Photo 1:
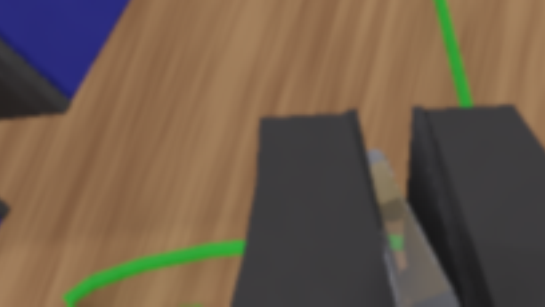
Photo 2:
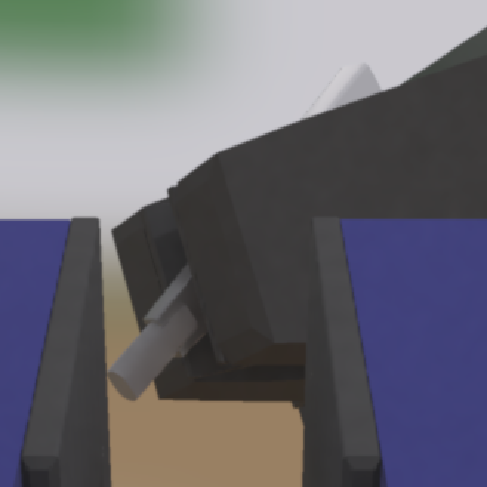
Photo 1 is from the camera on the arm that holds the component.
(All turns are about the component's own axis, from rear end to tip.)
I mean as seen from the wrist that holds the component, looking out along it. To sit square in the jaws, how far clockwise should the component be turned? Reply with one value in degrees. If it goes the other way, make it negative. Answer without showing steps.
19
